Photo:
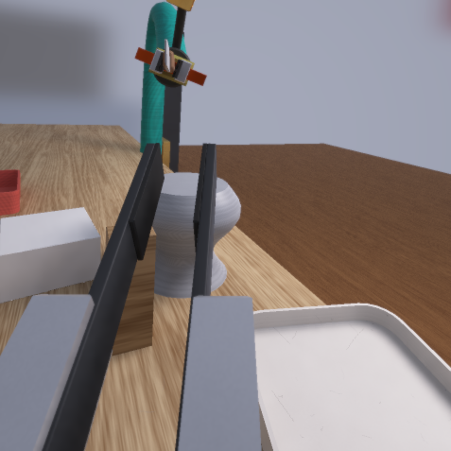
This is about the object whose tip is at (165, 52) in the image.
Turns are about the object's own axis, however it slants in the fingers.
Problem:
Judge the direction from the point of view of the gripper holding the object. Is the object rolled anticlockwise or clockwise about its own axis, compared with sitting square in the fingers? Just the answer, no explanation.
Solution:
clockwise

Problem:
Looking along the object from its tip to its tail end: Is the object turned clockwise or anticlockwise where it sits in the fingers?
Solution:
anticlockwise

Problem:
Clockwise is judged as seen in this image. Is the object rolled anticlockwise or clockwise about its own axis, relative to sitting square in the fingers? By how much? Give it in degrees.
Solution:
22° anticlockwise

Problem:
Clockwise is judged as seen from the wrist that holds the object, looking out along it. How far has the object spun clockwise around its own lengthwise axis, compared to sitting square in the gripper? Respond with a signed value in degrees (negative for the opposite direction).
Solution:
22
